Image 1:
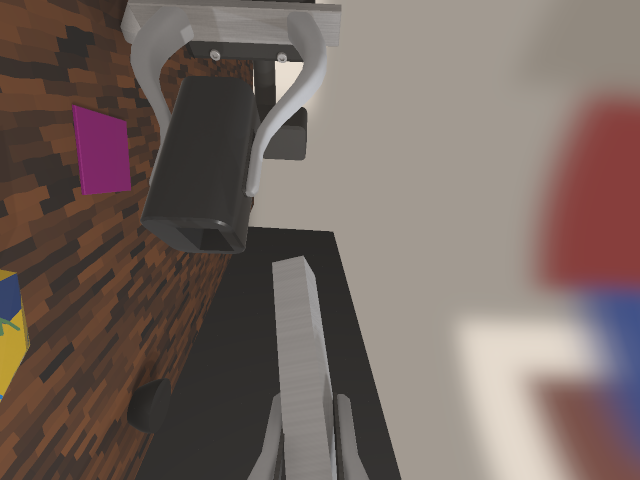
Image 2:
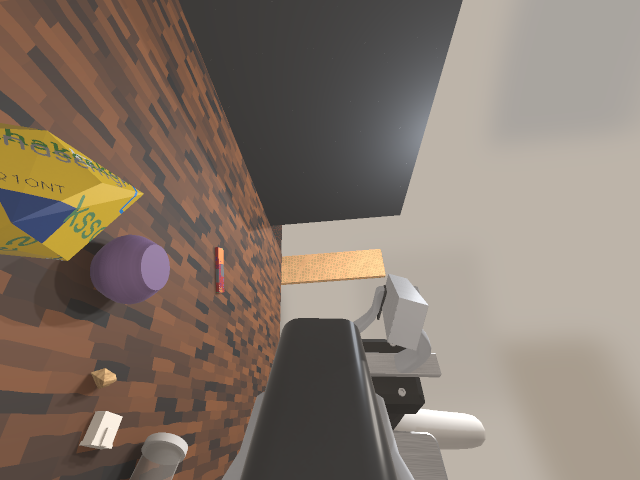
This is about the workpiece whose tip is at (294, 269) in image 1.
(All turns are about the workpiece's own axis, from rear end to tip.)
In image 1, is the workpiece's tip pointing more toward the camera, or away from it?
Away
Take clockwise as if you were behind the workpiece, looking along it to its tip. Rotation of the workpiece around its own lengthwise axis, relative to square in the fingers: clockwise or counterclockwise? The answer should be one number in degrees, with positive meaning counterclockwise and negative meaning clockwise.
13
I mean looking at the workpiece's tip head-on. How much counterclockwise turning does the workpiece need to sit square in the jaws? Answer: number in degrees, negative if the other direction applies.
13
